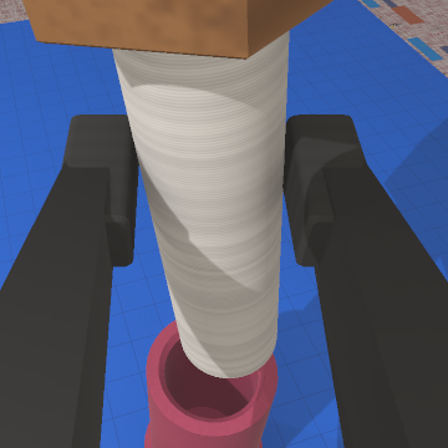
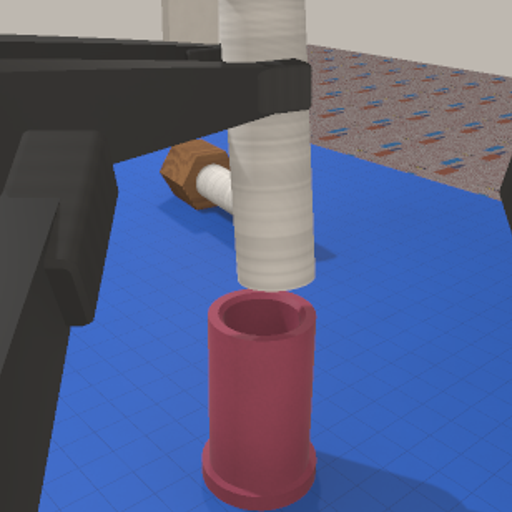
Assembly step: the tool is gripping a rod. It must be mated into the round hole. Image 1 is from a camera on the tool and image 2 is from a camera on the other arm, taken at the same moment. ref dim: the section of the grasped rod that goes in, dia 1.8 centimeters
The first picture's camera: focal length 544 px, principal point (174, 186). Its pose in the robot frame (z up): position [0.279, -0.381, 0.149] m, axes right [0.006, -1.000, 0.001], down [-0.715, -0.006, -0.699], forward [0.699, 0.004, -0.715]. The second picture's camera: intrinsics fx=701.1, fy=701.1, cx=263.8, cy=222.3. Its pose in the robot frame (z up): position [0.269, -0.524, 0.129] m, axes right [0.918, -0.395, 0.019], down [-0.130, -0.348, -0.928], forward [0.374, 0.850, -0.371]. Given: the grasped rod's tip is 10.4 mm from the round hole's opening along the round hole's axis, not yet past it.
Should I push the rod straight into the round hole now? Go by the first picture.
Not yet. Swing the rod's top 7° to the right and 3° further from the camera, pivoting on its tip. Shift the rod 2 mm to the left and 3 mm nearer to the camera. Then push it straight in.
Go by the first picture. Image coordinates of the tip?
(228, 331)
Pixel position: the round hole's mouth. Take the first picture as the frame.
(211, 368)
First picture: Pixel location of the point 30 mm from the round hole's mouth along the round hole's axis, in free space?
(221, 281)
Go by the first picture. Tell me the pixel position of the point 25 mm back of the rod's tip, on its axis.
(220, 253)
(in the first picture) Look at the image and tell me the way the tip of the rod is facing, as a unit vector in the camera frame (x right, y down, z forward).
[0.12, 0.67, 0.73]
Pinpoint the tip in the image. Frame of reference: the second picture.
(276, 277)
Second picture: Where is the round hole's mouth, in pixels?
(262, 312)
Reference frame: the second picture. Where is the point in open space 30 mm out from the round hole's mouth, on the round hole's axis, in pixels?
(264, 194)
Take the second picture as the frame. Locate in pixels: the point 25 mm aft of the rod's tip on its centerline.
(270, 171)
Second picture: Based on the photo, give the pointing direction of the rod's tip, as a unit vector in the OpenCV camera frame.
[0.05, 0.96, 0.28]
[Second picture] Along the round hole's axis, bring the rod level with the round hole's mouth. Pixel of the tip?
(275, 316)
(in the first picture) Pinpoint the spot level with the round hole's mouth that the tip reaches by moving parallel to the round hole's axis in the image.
(224, 357)
